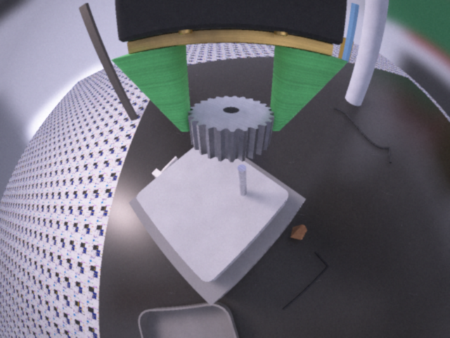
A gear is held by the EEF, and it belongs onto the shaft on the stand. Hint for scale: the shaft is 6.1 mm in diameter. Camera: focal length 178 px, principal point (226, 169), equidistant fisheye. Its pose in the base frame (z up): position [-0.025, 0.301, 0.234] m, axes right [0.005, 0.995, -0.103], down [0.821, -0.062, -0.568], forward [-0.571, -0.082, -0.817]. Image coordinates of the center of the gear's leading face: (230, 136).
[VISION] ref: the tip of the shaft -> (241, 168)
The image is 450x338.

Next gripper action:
Swing the gear's top 6° left and 12° to the near side, pivoting on its leading end. Move the gear 5.0 mm right and 1.0 mm to the far side. Then guide it straight on.
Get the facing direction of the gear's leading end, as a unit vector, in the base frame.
[0.22, -0.10, -0.97]
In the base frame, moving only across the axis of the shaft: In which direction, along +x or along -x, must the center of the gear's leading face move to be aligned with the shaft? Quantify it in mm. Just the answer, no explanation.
-x, 1.2 mm
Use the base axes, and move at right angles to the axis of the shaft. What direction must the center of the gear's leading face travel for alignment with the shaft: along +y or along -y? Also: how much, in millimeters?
+y, 5.0 mm
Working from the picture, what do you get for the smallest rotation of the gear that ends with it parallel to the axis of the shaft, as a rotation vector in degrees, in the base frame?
[6, 13, 0]
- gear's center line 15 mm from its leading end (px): (231, 111)
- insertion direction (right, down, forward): [0.10, 0.57, 0.82]
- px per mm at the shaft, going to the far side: 1.2
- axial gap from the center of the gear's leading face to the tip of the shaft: 31.6 mm
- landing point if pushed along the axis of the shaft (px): (234, 169)
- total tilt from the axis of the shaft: 14°
